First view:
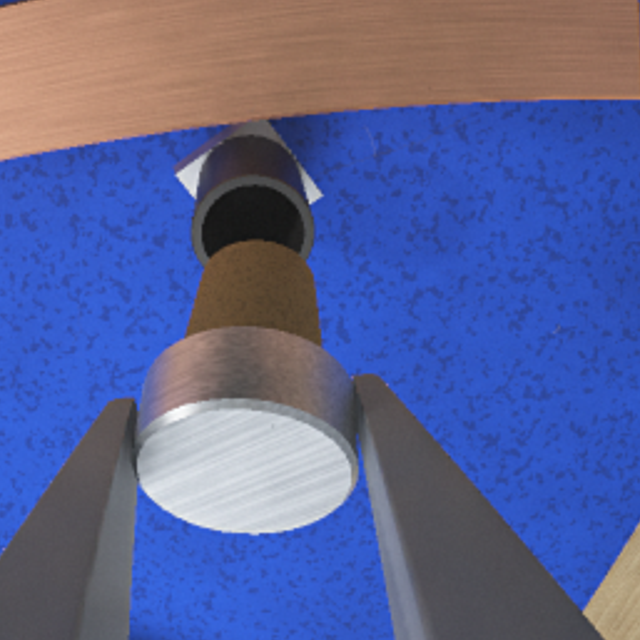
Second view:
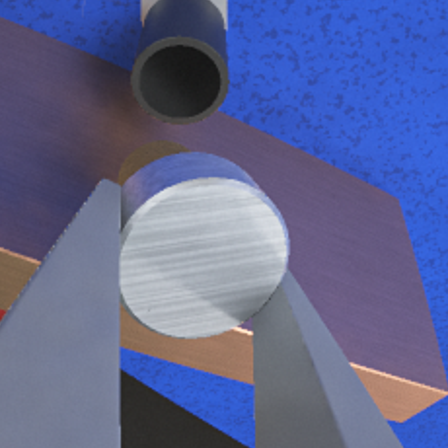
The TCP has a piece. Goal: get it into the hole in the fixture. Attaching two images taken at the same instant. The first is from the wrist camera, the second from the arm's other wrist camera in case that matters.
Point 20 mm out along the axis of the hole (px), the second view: (177, 115)
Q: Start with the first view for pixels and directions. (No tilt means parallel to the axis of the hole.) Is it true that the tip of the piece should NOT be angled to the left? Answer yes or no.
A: no
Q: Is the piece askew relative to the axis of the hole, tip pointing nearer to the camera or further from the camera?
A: Nearer
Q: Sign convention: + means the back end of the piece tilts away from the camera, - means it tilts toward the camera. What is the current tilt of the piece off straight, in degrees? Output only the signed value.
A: +18
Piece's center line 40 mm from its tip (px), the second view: (202, 261)
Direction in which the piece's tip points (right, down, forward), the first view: [0.03, -0.78, 0.62]
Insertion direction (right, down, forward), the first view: [-0.05, -0.54, 0.84]
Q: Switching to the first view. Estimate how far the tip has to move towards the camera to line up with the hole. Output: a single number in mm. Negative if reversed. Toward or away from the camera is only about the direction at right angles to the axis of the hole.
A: -5.6
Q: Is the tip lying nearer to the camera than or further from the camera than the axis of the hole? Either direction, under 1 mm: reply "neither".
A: Nearer
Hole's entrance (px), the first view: (253, 234)
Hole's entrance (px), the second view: (179, 82)
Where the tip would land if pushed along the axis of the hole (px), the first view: (252, 211)
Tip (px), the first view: (257, 284)
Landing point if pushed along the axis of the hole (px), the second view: (168, 96)
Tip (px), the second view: (160, 181)
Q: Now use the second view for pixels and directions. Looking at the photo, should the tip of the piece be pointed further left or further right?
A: It should be pointed further right.
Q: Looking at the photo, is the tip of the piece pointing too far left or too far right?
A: It's pointing too far left.
